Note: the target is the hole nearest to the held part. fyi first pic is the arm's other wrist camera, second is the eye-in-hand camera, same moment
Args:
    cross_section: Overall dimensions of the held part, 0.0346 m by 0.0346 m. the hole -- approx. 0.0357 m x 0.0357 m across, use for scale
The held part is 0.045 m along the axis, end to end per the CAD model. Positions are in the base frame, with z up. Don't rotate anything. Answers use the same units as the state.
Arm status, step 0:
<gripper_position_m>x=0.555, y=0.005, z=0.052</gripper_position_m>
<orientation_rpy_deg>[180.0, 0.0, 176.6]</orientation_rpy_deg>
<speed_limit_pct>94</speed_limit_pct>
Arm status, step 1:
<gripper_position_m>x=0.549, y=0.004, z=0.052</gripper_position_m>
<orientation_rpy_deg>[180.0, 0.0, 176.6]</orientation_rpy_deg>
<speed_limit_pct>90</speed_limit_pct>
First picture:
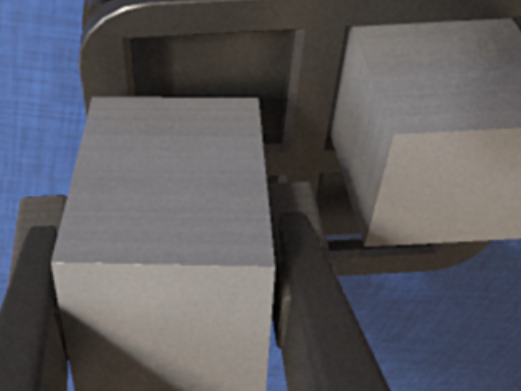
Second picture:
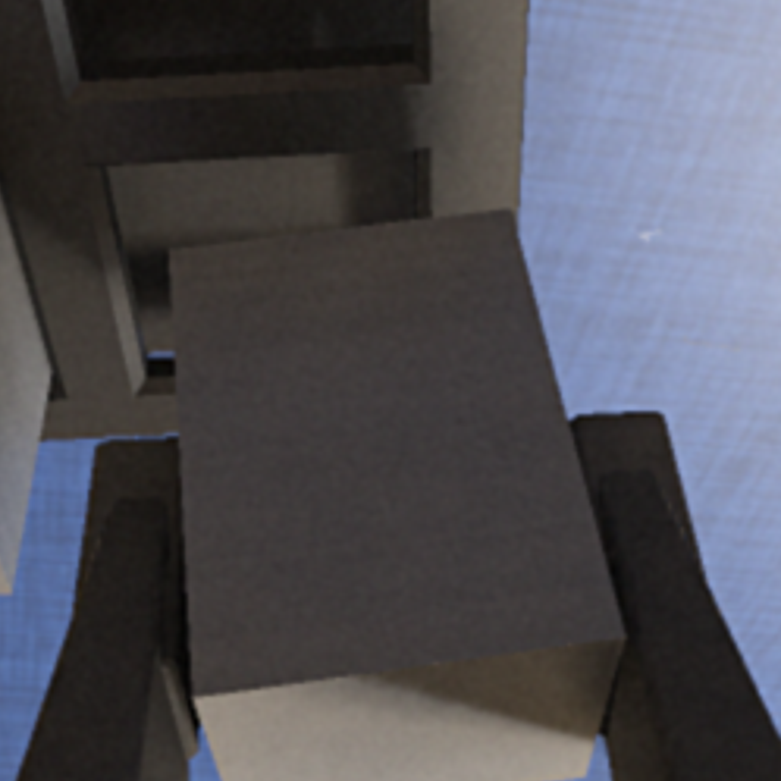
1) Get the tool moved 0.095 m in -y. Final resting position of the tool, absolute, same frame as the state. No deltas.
x=0.549, y=-0.091, z=0.052

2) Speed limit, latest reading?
90%
